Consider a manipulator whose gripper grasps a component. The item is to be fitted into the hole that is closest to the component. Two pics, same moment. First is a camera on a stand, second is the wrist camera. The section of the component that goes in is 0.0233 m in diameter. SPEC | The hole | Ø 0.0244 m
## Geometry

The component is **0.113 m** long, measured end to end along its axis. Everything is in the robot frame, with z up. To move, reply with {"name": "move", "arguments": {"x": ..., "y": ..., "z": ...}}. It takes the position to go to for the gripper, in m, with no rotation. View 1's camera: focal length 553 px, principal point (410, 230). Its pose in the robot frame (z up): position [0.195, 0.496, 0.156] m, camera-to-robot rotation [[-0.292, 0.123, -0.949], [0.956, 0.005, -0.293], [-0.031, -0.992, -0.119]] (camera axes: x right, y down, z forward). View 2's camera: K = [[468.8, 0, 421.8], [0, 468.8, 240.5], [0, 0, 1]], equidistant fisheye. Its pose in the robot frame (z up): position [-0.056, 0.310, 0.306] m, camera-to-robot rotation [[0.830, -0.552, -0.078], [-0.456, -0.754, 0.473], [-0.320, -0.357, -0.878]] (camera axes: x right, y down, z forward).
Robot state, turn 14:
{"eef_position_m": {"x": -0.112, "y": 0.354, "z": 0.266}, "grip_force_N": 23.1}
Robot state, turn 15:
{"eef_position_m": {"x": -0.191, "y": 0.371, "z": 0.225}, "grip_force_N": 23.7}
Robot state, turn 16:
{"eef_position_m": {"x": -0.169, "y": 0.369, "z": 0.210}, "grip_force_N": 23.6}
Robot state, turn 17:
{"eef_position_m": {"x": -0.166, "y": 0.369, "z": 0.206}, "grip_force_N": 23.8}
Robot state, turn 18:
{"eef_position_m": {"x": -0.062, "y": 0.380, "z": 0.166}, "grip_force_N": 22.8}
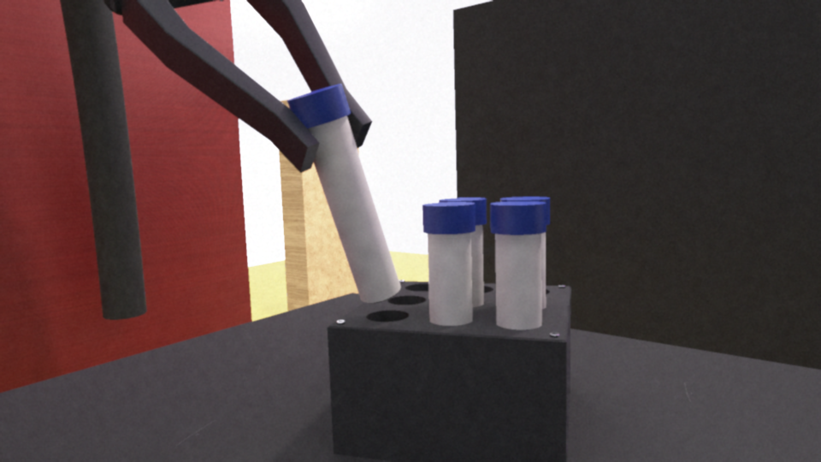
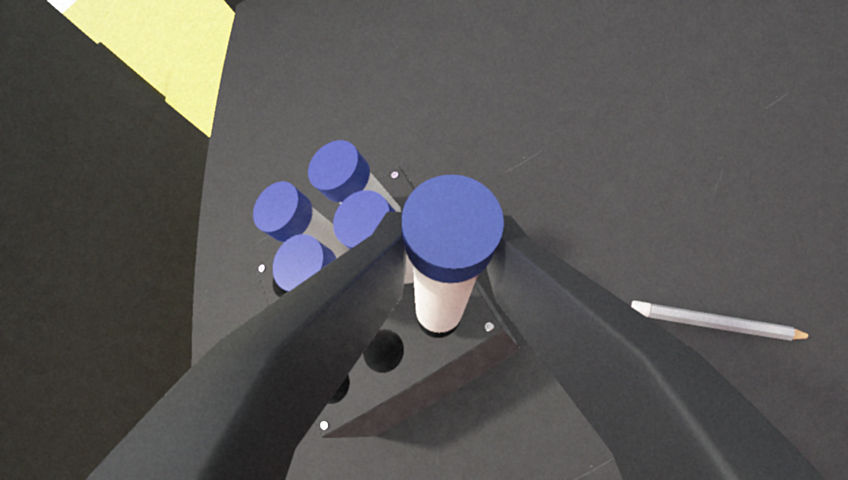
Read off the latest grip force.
22.8 N
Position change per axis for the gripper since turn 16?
{"x": 0.107, "y": 0.011, "z": -0.044}
